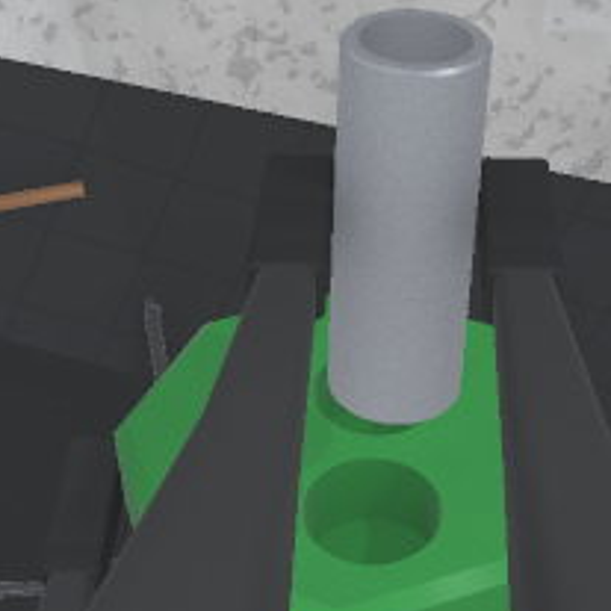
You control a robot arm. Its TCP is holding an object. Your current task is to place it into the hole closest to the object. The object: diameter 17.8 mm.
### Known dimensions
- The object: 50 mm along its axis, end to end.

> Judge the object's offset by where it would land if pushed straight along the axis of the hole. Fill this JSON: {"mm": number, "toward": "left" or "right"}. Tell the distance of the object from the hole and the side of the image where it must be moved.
{"mm": 2.9, "toward": "left"}
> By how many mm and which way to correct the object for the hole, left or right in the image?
2.9 mm left
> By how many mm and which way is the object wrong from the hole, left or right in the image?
2.9 mm right
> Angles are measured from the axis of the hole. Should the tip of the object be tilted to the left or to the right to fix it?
The tip should be tilted to the right.
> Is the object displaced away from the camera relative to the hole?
Yes
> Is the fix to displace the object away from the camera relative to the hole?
No
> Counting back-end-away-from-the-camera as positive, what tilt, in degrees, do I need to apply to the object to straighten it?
-4.2 degrees
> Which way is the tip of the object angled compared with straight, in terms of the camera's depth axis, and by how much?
Toward the camera, 4.2°
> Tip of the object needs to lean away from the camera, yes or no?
Yes
